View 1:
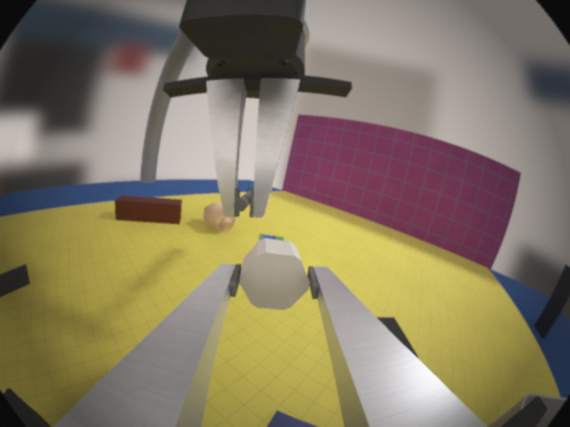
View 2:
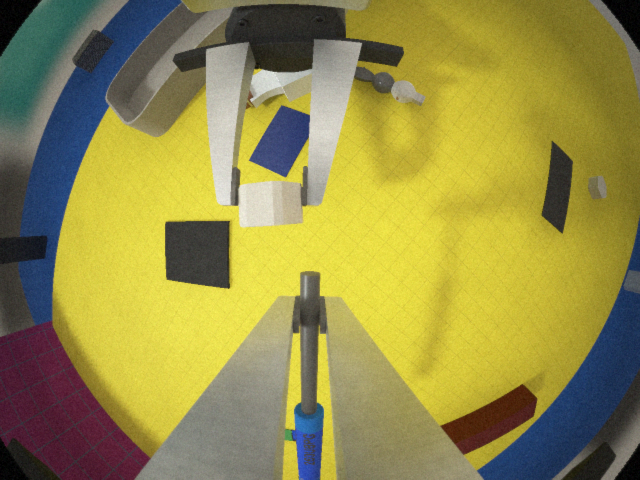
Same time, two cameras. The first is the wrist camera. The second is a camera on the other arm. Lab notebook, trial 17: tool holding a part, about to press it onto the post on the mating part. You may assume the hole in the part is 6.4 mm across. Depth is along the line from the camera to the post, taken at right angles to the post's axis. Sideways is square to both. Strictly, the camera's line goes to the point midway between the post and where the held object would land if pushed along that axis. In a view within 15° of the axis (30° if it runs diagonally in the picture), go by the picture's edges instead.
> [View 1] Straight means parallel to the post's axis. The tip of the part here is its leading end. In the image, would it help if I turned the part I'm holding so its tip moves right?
Yes
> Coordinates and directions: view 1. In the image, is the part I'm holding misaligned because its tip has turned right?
No
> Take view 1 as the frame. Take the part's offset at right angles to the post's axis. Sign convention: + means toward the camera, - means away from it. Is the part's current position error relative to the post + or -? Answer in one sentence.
The error is -.
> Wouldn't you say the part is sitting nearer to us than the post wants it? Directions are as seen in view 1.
No
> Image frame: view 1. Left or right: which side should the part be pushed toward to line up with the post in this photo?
left
